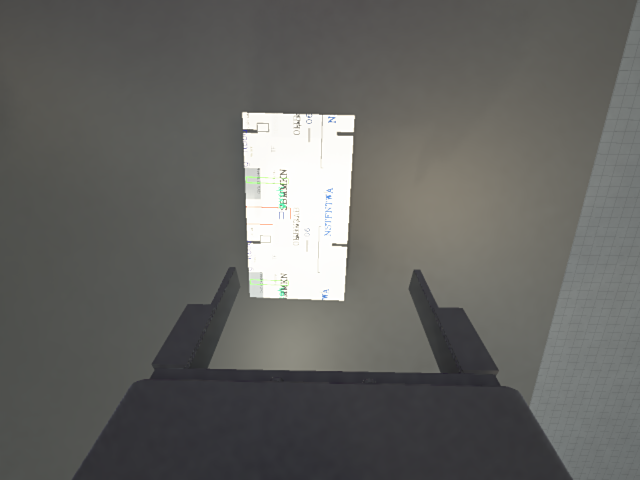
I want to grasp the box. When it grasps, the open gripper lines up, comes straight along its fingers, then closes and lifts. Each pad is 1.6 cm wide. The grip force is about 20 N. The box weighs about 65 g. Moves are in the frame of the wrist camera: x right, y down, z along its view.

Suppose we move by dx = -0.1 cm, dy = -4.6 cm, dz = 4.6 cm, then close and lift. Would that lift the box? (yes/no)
no

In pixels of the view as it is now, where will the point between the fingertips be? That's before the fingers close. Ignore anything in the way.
(321, 211)

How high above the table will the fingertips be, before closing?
1.0 cm

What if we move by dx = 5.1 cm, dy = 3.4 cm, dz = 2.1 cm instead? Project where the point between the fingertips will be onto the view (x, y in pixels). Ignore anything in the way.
(396, 321)

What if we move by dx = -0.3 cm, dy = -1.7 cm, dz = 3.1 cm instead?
(319, 248)
